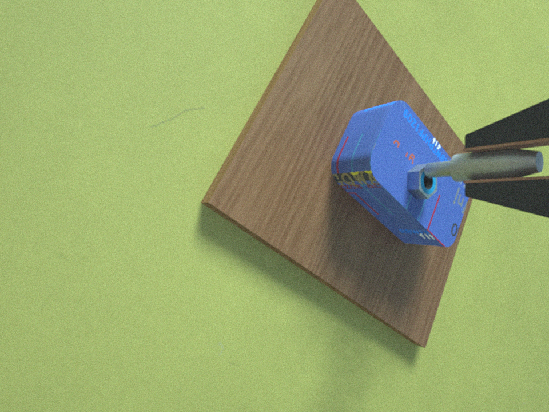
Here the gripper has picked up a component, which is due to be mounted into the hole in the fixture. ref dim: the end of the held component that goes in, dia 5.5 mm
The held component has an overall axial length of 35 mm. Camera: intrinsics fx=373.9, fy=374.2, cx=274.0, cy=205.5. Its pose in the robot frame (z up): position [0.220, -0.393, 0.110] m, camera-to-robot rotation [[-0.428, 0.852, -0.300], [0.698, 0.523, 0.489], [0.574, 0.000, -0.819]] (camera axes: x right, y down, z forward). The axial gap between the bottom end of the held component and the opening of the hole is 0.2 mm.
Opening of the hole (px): (428, 181)
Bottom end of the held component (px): (426, 170)
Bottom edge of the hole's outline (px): (428, 189)
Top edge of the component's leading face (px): (426, 165)
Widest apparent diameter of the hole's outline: 17 px
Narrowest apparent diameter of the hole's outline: 10 px
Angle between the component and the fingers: 2°
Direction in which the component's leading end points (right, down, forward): [-0.61, 0.00, 0.79]
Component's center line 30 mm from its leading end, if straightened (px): (517, 162)
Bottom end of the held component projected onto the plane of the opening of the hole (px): (426, 170)
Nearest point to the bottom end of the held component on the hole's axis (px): (428, 181)

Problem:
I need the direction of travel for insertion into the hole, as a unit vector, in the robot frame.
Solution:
[0.00, 0.00, -1.00]

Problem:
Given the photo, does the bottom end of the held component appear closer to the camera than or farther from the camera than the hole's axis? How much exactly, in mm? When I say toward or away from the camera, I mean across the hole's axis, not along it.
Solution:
Closer, 1 mm

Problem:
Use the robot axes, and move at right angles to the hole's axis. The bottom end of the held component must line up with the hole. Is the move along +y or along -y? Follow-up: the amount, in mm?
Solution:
+y, 3 mm

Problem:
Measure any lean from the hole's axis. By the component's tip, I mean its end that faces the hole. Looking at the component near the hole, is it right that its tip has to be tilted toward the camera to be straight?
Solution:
No

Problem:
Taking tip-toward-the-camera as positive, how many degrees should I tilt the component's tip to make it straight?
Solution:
-2 degrees

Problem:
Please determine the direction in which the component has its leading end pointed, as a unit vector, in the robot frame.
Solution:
[0.02, -0.04, -1.00]
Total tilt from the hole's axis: 2°
